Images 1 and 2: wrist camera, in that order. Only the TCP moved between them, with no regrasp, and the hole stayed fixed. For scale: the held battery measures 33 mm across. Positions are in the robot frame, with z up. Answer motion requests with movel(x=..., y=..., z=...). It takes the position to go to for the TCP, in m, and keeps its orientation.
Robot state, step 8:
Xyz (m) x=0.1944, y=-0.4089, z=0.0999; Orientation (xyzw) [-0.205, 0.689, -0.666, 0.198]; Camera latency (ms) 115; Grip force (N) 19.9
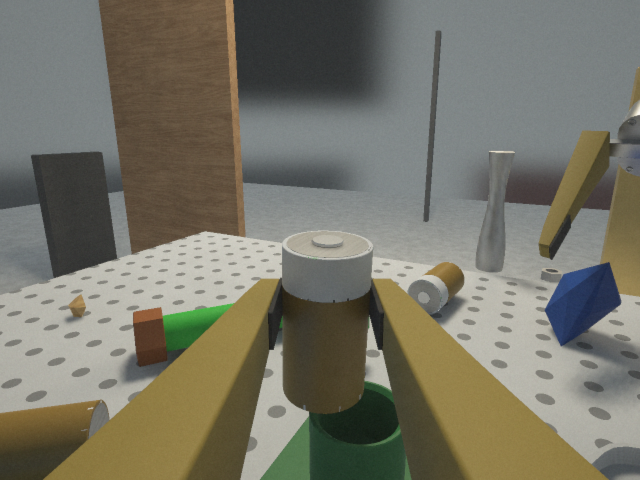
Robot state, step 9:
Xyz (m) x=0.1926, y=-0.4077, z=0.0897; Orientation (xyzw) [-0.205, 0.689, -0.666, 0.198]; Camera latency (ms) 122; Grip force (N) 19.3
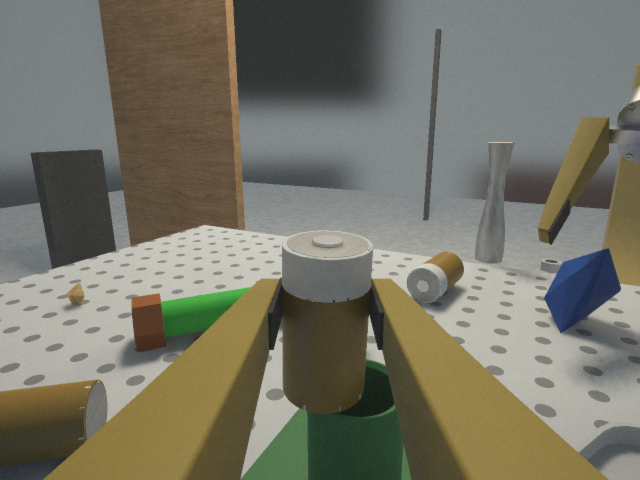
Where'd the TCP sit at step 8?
x=0.1944, y=-0.4089, z=0.0999
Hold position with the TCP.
movel(x=0.1926, y=-0.4077, z=0.0897)
